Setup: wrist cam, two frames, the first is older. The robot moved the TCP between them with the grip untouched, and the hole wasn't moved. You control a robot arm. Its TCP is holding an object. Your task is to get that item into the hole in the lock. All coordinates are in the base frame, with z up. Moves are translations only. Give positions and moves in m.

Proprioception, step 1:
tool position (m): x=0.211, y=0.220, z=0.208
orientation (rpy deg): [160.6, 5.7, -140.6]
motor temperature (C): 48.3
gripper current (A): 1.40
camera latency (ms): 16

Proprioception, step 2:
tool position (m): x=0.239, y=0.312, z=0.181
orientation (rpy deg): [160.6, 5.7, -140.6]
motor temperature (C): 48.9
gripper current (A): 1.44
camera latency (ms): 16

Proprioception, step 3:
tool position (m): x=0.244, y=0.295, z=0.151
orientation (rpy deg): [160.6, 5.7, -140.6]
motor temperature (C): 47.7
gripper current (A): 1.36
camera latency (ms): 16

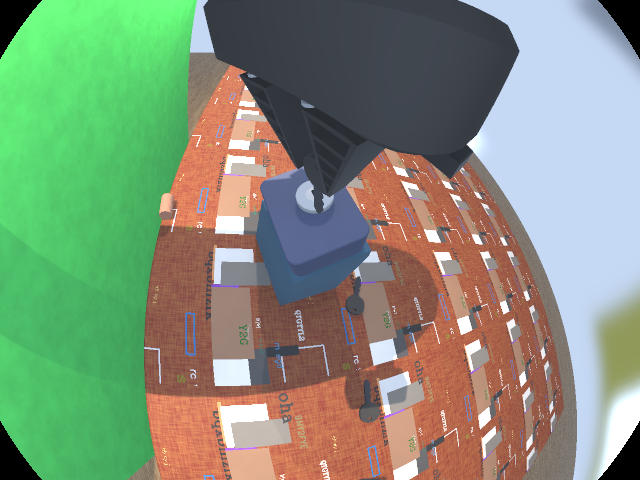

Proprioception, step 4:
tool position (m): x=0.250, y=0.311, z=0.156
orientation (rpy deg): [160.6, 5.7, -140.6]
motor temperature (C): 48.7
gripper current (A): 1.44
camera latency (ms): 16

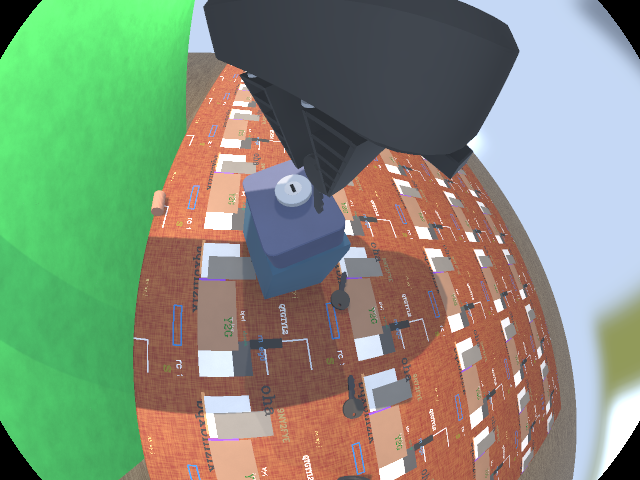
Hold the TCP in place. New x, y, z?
x=0.250, y=0.311, z=0.156
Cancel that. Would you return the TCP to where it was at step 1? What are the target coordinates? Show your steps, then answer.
Now at x=0.250, y=0.311, z=0.156
Move by x=-0.039, y=-0.091, z=0.052
x: 0.250 - 0.039 = 0.211
y: 0.311 - 0.091 = 0.220
z: 0.156 + 0.052 = 0.208
So: x=0.211, y=0.220, z=0.208
